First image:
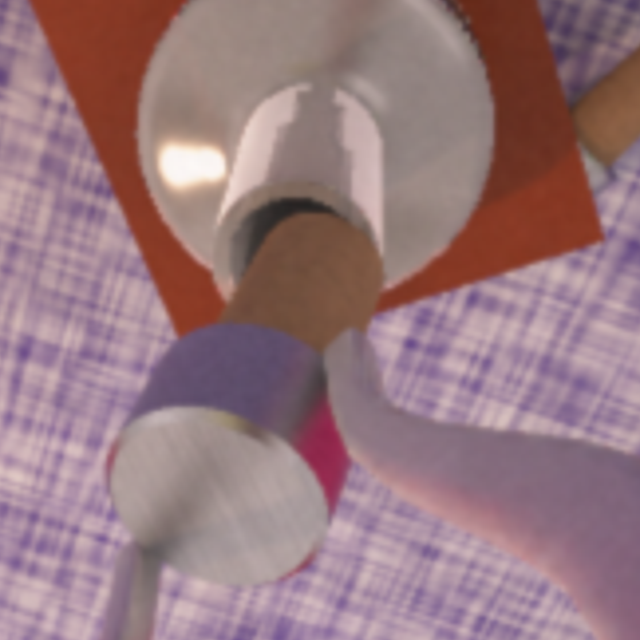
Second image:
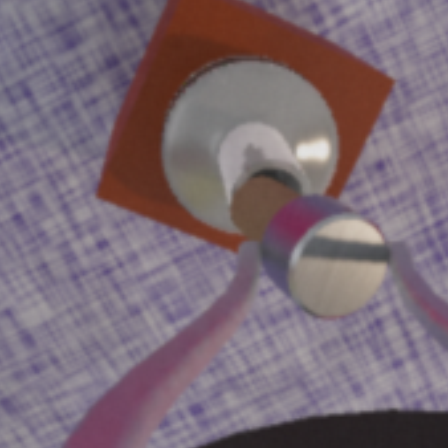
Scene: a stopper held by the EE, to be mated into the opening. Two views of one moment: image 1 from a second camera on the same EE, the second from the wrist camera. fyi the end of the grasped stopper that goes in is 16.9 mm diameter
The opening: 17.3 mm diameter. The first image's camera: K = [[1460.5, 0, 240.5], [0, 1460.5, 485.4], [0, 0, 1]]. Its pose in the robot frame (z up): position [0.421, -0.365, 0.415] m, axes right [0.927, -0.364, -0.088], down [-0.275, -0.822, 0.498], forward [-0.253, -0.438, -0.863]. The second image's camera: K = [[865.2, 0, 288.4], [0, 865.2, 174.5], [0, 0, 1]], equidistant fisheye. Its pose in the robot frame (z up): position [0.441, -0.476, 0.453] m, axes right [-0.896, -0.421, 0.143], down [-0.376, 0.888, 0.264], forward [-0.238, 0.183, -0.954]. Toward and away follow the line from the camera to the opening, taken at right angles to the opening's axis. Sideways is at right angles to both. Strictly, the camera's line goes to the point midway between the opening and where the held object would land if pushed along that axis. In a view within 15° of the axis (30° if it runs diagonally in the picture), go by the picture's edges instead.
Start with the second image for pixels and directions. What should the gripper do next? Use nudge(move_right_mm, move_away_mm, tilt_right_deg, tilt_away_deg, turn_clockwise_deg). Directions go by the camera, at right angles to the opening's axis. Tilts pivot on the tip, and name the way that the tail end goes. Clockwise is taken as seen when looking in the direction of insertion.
nudge(3.8, 2.5, -15, -6, 0)
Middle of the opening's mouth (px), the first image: [294, 261]
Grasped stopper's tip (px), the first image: [322, 268]
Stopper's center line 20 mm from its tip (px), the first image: [278, 362]
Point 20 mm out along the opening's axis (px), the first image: [285, 323]
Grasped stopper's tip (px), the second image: [258, 206]
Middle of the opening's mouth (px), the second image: [271, 199]
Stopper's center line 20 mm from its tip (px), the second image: [291, 231]
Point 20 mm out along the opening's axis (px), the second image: [282, 223]
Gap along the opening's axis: 9 mm
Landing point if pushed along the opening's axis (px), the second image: [254, 196]
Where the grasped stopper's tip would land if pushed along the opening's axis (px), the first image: [324, 243]
